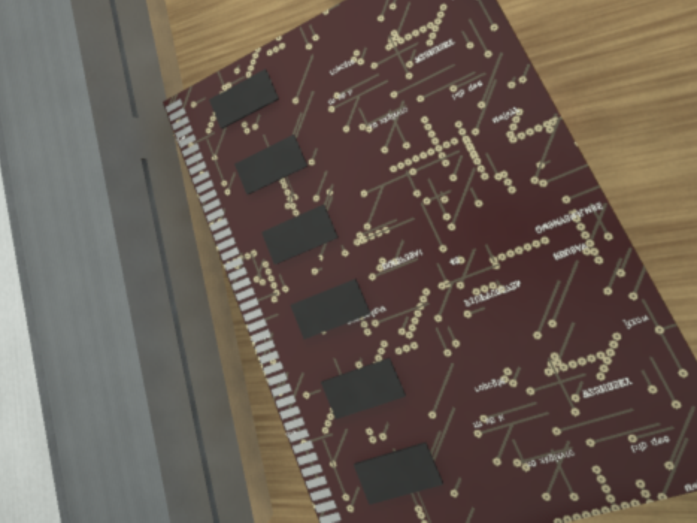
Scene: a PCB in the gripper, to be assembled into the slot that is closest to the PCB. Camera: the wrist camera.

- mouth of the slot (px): (190, 390)
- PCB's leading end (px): (243, 315)
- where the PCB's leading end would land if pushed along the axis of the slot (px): (183, 324)
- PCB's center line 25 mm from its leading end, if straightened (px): (372, 294)

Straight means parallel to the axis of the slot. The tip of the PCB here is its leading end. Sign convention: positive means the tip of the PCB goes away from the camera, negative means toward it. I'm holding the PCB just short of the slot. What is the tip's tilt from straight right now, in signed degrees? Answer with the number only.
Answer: -2

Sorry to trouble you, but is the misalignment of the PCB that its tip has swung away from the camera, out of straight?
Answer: No

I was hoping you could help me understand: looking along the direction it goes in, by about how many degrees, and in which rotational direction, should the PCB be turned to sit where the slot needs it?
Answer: 4° counterclockwise

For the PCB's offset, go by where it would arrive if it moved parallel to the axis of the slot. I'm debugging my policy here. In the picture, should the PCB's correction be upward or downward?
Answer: Downward

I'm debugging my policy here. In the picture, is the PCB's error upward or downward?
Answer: Upward

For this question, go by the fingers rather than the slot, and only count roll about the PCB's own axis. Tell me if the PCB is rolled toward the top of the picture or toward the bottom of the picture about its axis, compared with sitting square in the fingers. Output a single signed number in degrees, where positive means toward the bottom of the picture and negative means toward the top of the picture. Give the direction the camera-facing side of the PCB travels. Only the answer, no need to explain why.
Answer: -1

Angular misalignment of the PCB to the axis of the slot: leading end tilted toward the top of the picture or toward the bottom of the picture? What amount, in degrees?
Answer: 12° down

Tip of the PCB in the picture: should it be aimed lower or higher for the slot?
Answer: higher
